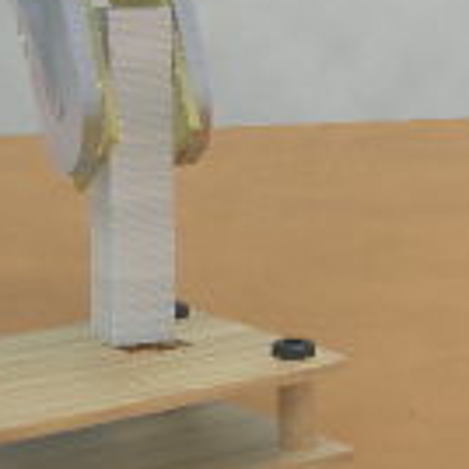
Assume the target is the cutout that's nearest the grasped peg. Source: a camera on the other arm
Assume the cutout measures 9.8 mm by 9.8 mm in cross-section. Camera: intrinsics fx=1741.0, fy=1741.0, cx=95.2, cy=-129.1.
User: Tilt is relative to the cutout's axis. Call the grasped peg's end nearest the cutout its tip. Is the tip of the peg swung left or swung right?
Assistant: It's swung left.
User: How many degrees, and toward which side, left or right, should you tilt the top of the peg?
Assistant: 2 degrees, left
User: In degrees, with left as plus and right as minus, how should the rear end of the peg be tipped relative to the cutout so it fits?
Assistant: +2°
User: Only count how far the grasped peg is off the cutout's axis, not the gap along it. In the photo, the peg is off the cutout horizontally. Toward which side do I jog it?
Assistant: The right side
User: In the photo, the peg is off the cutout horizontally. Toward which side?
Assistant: The left side
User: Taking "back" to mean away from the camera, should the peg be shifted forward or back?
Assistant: forward
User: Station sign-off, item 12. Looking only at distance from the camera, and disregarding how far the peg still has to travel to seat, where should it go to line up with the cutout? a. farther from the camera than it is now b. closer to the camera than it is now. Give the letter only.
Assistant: b
